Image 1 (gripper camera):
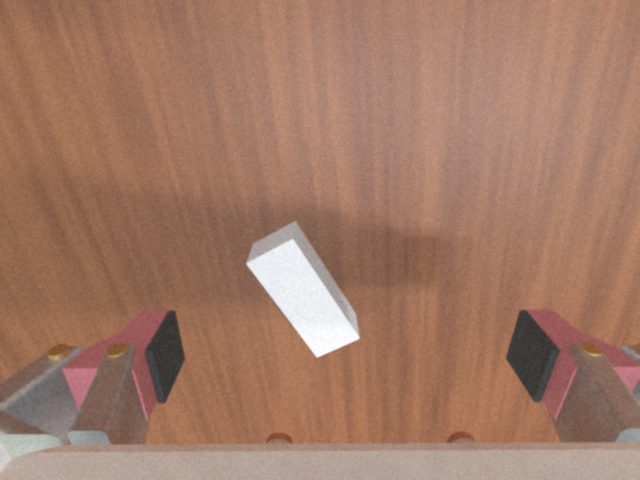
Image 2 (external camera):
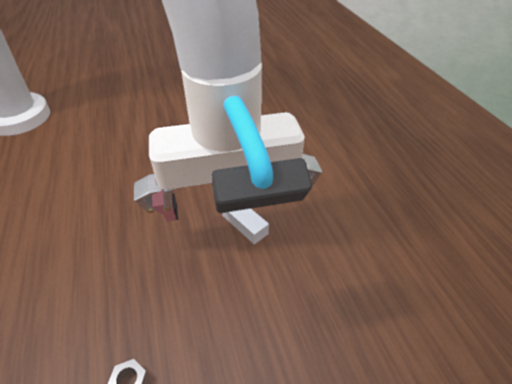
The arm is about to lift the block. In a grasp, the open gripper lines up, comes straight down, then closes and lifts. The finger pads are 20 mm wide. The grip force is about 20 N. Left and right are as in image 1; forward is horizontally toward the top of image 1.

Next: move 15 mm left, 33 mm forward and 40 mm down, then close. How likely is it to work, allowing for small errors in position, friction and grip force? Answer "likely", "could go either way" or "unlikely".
unlikely

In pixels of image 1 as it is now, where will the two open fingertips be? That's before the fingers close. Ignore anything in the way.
(163, 199) and (442, 200)

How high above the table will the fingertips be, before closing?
6 mm
